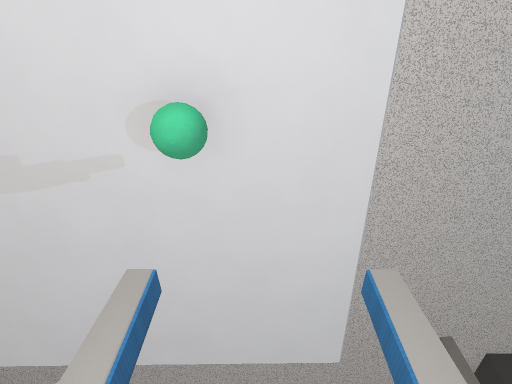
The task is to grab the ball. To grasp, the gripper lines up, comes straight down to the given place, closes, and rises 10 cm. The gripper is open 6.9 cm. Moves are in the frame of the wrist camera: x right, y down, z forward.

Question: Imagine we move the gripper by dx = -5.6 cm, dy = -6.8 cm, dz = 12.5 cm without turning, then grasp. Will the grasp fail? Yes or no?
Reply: No

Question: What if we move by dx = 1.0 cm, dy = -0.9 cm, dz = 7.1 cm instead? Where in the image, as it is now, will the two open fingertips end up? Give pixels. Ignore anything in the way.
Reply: (216, 228) and (336, 228)

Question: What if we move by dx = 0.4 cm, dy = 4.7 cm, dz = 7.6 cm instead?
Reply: (207, 321) and (323, 322)

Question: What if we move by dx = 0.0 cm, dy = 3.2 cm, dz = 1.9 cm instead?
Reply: (174, 346) and (346, 347)

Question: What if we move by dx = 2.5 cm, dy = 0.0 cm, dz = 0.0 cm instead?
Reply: (231, 280) and (436, 280)

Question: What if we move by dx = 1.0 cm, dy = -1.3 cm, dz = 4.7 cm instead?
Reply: (210, 225) and (348, 225)

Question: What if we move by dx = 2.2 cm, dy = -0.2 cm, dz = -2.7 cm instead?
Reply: (211, 306) and (492, 307)
